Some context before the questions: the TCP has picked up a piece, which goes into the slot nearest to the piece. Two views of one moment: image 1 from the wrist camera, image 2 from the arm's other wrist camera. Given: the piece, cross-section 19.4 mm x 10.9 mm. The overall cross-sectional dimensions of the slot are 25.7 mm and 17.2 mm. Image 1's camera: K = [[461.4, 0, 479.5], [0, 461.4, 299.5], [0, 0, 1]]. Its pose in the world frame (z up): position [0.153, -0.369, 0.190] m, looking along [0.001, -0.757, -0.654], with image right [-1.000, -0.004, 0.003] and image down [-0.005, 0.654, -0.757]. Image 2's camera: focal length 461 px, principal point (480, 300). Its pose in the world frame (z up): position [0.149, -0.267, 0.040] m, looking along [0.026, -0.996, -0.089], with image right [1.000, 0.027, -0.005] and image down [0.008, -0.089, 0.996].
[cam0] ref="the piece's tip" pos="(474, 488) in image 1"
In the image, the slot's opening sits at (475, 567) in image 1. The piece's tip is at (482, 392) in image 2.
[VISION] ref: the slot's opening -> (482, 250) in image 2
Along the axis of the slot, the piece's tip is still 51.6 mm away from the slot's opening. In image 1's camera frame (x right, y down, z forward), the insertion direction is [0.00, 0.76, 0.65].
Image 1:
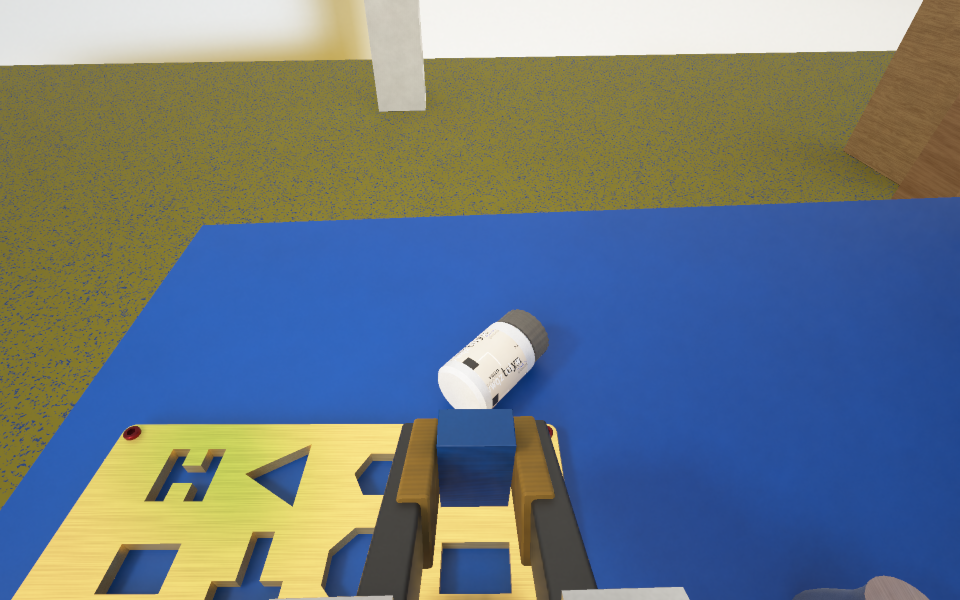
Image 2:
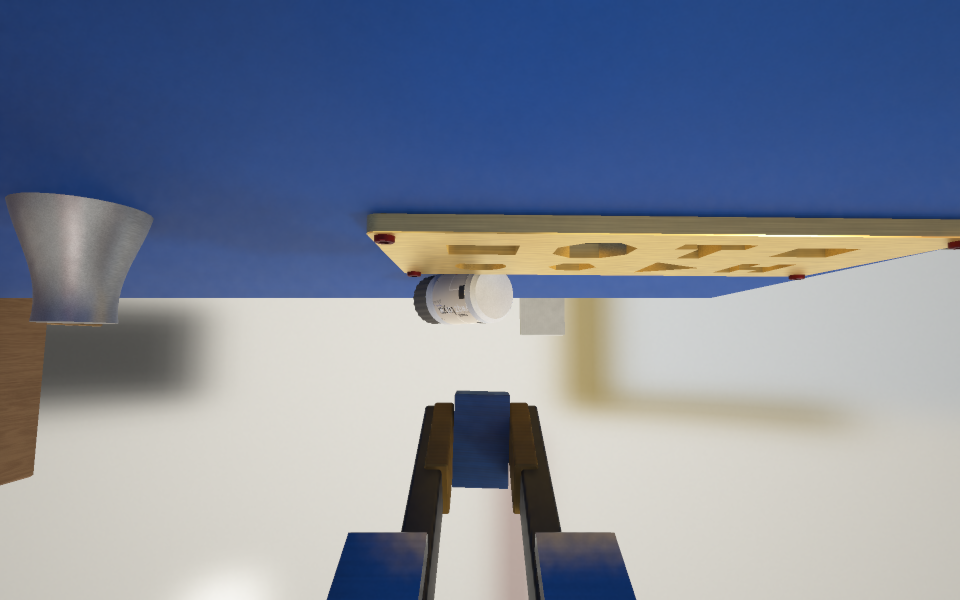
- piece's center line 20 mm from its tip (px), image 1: (475, 452)
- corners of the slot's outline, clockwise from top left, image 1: (441, 542), (509, 542), (512, 593), (438, 593)
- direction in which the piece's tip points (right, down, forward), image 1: [-0.03, 0.76, 0.65]
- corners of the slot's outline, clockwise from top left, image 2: (445, 244), (520, 245), (515, 254), (448, 254)
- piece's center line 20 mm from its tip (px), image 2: (480, 449)
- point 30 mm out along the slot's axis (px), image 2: (482, 332)
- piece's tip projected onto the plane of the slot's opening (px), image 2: (483, 251)
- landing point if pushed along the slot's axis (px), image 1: (474, 557)

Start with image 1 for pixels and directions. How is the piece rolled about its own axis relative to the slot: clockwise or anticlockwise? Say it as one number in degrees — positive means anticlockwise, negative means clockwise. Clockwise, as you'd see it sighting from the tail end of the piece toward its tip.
1

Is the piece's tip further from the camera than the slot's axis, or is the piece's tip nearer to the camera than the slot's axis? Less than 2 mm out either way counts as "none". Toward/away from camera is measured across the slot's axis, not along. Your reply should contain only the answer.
further

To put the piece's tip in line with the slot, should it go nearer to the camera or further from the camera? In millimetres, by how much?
3 mm nearer
